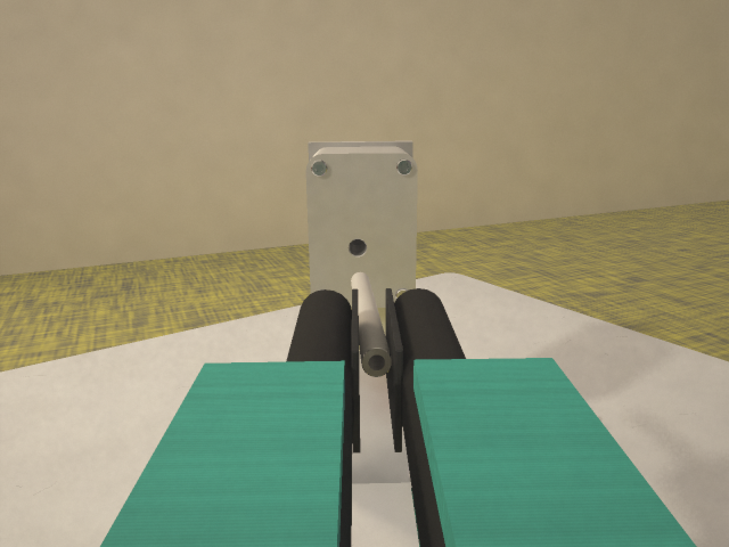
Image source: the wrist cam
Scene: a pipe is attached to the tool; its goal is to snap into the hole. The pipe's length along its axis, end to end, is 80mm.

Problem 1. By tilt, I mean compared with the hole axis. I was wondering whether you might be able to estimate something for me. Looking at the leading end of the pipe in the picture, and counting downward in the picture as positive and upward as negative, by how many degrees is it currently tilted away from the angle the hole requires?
+5°
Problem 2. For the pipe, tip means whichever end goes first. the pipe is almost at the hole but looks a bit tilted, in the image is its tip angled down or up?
its tip is angled down.
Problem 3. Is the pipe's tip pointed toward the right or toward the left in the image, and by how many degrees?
Toward the left, 2°
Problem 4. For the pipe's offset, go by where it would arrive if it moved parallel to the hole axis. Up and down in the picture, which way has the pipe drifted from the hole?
Down
